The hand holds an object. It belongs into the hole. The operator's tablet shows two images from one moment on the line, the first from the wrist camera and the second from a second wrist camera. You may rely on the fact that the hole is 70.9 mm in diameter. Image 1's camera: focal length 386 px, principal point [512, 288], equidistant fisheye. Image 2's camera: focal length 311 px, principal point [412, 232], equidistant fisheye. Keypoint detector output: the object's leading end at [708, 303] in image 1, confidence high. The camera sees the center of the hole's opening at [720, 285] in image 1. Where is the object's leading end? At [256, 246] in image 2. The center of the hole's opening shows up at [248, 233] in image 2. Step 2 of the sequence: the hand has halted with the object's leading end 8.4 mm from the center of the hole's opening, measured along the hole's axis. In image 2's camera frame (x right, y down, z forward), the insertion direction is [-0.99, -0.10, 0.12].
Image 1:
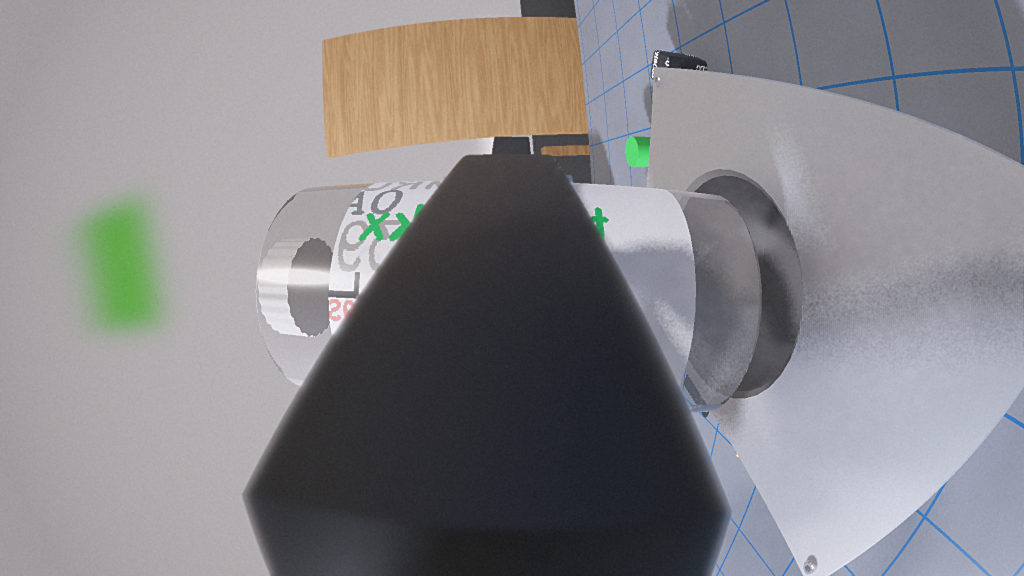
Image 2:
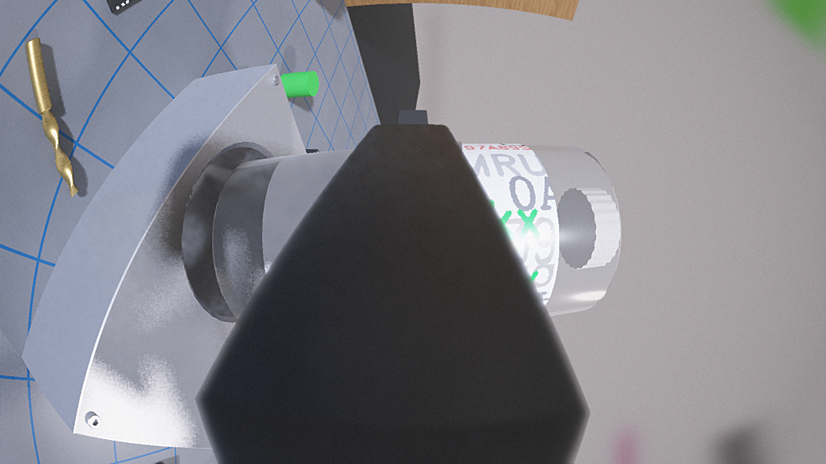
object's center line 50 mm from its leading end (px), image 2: [382, 240]
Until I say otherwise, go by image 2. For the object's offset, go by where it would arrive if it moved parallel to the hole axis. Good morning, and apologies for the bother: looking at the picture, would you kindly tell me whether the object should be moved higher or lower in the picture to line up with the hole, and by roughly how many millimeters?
Higher, by 4.7 mm
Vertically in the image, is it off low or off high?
Low
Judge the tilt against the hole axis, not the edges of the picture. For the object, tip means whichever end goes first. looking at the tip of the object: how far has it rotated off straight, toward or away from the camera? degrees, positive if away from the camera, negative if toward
-8°
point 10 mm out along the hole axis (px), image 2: [267, 236]
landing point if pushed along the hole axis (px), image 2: [240, 244]
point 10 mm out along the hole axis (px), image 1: [695, 288]
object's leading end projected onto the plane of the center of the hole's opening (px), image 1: [729, 299]
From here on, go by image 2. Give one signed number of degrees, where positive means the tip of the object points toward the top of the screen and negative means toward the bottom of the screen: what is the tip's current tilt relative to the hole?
-10
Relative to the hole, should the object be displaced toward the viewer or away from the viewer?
Away from the viewer
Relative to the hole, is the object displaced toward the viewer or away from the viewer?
Toward the viewer
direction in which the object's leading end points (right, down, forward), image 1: [1.00, 0.04, -0.07]
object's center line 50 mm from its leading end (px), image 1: [548, 297]
